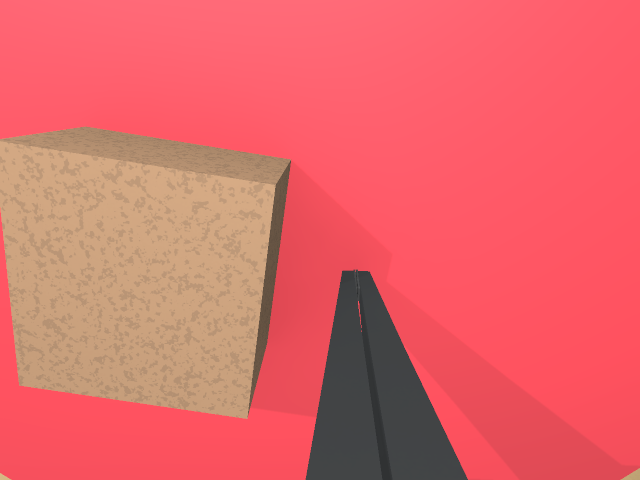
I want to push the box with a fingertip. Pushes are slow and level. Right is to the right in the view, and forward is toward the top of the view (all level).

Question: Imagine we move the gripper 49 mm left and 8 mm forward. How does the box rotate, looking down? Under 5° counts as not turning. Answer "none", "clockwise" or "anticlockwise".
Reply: none

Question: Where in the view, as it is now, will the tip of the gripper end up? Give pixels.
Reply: [226, 255]

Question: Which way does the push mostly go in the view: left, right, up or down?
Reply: left

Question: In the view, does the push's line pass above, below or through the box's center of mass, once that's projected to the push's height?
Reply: Through it
